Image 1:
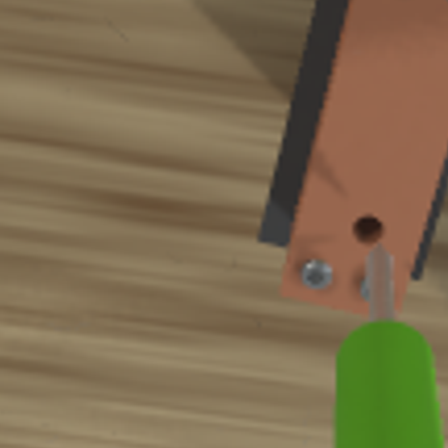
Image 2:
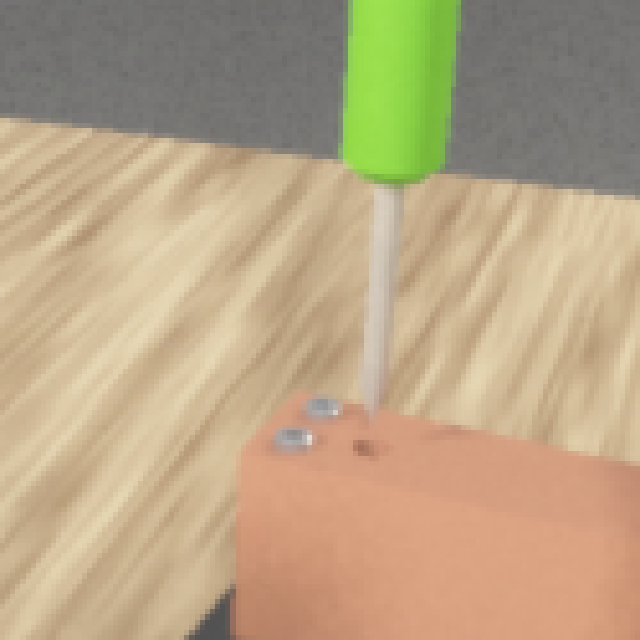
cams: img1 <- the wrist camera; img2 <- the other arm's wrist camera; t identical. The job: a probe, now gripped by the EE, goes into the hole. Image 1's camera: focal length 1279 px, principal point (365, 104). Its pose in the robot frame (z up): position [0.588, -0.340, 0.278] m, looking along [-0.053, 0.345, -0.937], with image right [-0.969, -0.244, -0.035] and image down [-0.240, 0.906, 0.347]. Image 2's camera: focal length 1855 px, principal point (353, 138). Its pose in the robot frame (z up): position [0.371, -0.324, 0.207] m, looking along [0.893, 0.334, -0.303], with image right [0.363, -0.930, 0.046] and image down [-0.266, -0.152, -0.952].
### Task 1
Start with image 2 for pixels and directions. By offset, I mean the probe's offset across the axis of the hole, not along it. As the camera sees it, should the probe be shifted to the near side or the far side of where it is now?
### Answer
the far side
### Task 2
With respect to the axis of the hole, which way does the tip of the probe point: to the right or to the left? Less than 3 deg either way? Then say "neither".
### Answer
neither
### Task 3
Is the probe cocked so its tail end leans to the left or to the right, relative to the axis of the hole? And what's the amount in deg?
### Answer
1 deg right
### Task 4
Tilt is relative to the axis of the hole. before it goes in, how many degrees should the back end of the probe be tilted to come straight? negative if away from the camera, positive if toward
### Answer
-3°
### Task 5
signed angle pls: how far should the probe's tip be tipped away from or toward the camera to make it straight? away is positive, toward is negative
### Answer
-3°
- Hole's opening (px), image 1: (368, 230)
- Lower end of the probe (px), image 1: (378, 244)
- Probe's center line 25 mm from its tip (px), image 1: (382, 323)
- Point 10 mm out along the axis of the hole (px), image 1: (366, 259)
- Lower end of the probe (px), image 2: (371, 421)
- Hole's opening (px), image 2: (371, 448)
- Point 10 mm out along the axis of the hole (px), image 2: (375, 376)
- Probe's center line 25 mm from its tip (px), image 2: (386, 239)
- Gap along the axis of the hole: 4.6 mm
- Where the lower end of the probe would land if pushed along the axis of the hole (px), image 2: (369, 454)
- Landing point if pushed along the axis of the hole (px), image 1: (379, 230)
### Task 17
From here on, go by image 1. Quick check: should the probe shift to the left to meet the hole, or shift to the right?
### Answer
It should shift to the left.
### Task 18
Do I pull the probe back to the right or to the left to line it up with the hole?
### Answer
left
